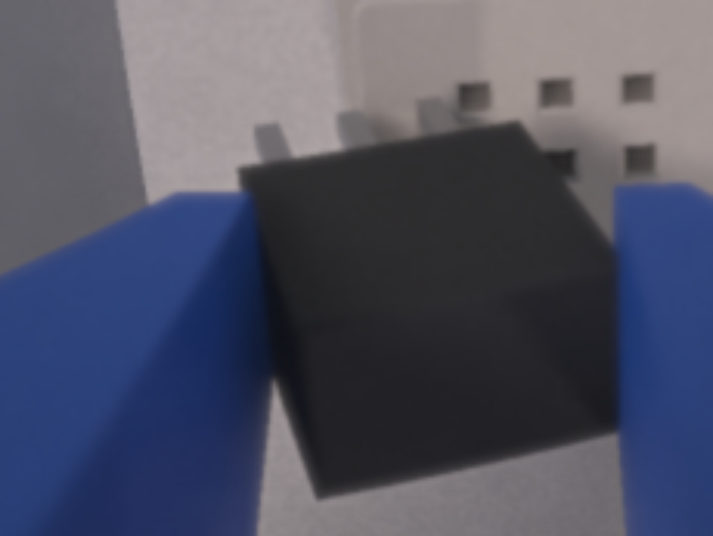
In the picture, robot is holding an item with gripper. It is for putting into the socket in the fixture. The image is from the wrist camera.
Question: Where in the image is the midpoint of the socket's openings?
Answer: (558, 131)

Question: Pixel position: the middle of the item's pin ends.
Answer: (351, 157)

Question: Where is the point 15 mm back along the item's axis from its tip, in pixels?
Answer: (417, 287)

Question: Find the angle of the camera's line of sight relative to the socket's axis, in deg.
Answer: 29

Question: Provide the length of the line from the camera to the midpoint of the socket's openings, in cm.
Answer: 10.1 cm

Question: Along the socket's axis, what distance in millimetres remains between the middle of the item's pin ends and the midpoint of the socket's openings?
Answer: 2 mm

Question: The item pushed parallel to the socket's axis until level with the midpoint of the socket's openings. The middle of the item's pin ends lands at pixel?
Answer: (353, 142)

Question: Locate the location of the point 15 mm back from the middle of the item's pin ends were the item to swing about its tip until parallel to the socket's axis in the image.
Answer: (329, 296)

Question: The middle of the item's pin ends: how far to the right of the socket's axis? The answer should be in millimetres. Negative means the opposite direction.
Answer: -13

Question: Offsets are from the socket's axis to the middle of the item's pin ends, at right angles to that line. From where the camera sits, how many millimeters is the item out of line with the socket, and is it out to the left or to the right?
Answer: 13 mm, to the left

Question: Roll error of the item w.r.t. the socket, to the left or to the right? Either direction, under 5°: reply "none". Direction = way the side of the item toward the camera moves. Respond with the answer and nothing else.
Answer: none

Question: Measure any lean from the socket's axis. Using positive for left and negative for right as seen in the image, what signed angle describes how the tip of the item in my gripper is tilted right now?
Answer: 18°

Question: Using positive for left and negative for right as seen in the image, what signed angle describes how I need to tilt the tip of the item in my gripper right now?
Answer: -18°

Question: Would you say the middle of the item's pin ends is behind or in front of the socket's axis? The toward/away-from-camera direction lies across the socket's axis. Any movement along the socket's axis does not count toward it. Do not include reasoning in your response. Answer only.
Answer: behind

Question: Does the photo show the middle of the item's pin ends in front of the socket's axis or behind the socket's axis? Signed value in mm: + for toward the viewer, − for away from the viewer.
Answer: -1

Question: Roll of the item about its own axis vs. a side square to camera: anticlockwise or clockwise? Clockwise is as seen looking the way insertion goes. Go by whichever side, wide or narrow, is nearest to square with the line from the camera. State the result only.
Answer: clockwise

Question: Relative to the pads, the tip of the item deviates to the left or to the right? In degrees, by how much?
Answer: 18° left
